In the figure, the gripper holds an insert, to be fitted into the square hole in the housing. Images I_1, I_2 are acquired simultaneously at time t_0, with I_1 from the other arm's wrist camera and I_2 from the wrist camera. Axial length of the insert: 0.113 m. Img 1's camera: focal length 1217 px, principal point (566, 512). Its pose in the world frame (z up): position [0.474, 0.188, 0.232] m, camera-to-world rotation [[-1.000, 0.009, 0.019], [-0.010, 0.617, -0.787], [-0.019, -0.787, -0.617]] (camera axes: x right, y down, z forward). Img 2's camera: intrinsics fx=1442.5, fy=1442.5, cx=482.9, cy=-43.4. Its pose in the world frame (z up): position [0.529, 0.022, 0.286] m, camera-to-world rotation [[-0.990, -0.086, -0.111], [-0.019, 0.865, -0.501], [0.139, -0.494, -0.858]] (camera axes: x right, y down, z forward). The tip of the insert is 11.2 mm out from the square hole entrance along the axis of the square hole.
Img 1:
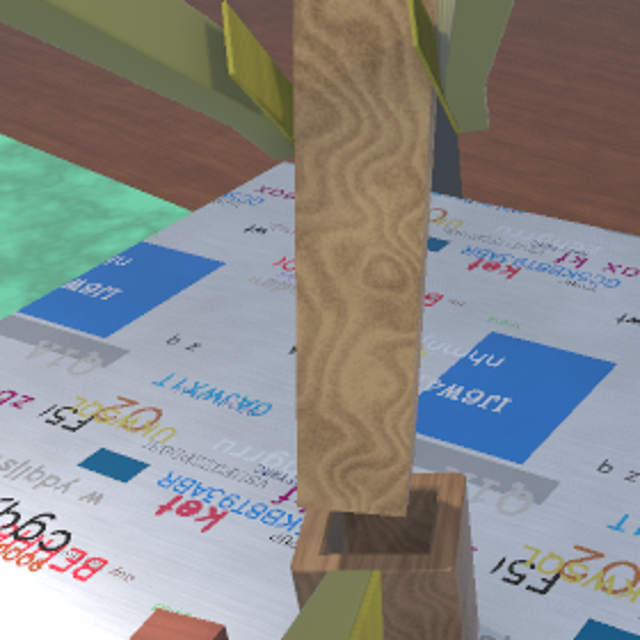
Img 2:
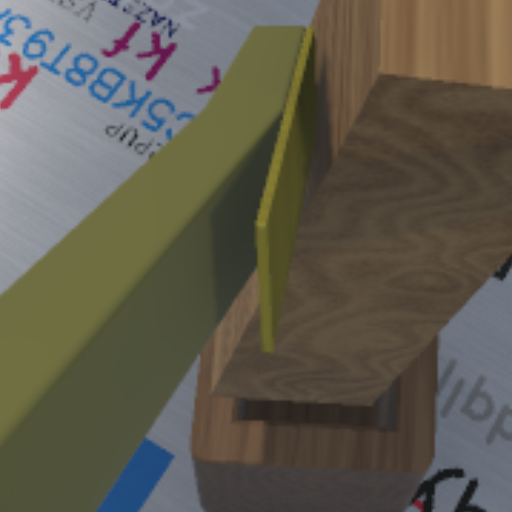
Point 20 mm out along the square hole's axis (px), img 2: (327, 309)
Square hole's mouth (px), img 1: (381, 519)
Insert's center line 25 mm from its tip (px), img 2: (327, 270)
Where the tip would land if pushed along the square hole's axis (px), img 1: (363, 518)
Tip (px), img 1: (358, 480)

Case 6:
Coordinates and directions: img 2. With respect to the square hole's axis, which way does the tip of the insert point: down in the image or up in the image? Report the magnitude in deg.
1° down

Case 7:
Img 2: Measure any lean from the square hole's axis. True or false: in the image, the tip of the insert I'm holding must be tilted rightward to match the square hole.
True

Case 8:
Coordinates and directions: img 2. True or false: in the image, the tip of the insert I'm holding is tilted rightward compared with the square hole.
False
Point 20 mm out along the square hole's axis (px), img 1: (372, 451)
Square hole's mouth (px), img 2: (321, 344)
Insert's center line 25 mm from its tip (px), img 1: (360, 390)
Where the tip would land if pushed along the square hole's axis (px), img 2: (294, 340)
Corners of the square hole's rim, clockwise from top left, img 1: (338, 488), (437, 487), (427, 551), (322, 552)

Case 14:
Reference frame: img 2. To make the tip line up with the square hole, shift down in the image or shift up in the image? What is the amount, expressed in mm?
1 mm down
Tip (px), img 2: (296, 320)
